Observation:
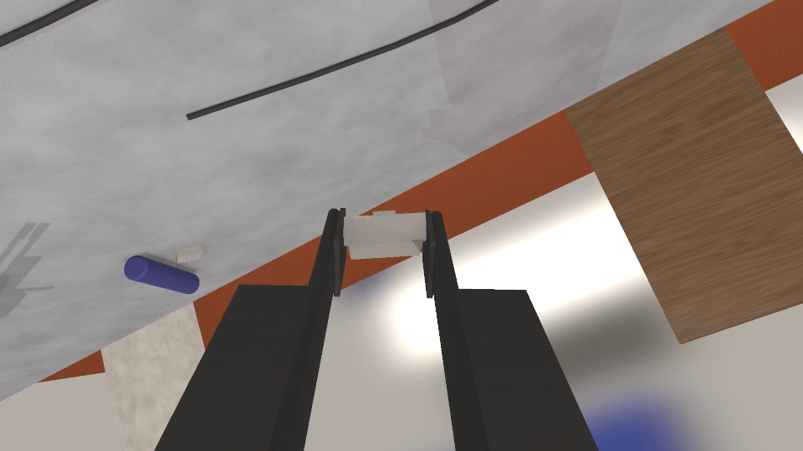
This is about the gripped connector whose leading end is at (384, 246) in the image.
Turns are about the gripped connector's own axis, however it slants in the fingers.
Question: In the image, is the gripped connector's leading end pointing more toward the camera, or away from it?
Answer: Away
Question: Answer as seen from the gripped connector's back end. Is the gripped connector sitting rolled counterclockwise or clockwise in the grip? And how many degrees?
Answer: Counterclockwise, 5°
